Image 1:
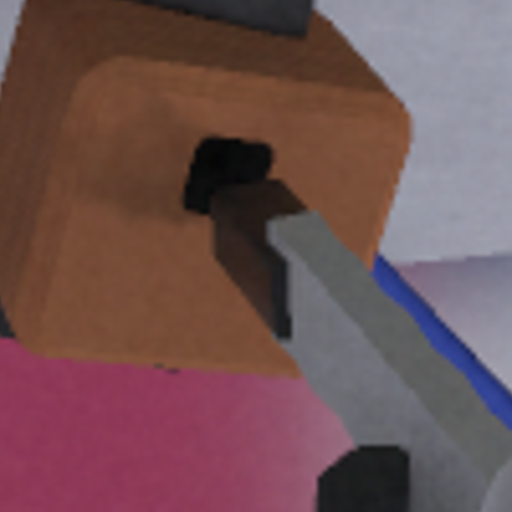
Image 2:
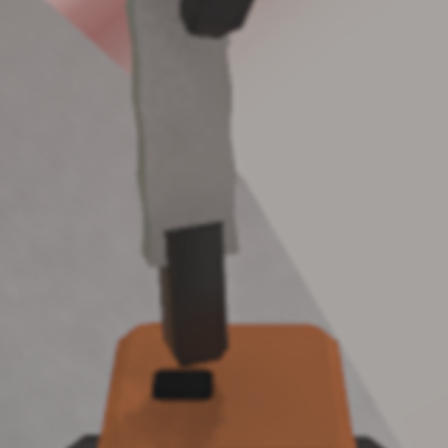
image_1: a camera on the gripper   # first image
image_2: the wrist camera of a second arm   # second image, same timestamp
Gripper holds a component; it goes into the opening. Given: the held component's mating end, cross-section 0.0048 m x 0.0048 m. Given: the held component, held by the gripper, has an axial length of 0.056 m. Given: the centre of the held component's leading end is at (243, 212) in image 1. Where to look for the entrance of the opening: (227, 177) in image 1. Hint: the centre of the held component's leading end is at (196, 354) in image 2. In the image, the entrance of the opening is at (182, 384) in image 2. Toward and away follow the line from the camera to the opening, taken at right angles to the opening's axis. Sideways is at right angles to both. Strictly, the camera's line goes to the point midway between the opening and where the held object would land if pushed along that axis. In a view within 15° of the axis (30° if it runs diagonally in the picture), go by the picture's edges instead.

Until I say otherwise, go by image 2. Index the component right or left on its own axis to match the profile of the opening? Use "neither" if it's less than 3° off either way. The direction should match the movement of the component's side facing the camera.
Left
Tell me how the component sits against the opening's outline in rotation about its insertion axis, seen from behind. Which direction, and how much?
Counterclockwise, 17 degrees
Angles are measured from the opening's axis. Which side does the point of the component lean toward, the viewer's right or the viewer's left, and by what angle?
The viewer's right, 3°
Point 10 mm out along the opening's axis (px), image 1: (277, 251)
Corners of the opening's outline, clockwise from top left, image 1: (199, 133), (278, 144), (255, 220), (177, 211)
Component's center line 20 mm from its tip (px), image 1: (366, 361)
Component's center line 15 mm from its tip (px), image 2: (186, 183)
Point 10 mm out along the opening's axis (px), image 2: (182, 274)
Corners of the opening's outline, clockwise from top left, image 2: (153, 368), (214, 368), (213, 401), (149, 401)
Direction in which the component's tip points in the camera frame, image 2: [0.04, 0.96, 0.28]
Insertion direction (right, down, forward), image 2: [-0.01, 0.95, 0.30]
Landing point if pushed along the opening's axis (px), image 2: (196, 381)
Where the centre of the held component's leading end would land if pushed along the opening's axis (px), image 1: (231, 194)
